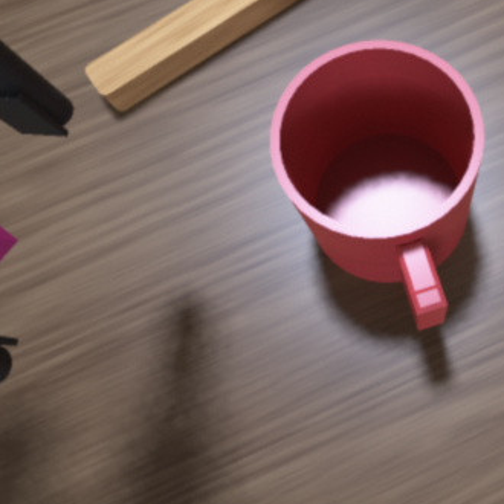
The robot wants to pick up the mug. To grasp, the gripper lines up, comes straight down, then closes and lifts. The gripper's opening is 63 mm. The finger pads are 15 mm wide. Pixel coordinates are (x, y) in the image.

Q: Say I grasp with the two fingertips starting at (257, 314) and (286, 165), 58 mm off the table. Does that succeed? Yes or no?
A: No
